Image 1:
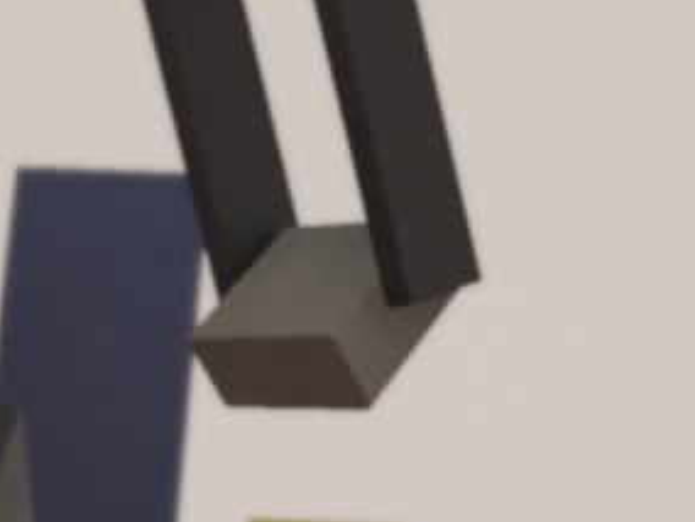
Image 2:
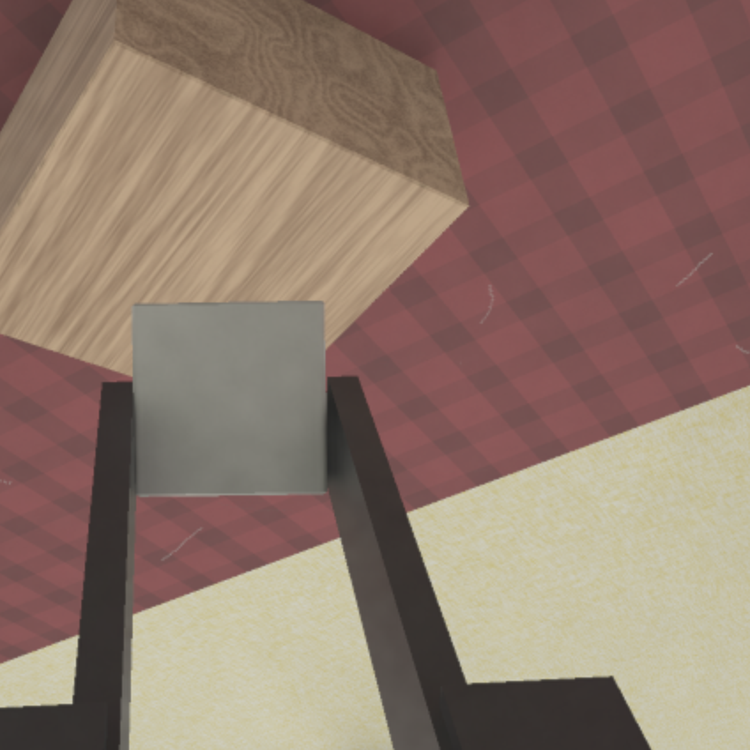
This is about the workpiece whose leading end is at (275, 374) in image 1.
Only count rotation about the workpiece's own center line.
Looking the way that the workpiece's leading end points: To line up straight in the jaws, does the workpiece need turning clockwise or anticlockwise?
Clockwise
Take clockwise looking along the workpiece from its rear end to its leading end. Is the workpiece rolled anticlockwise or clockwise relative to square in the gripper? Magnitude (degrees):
Anticlockwise, 7°
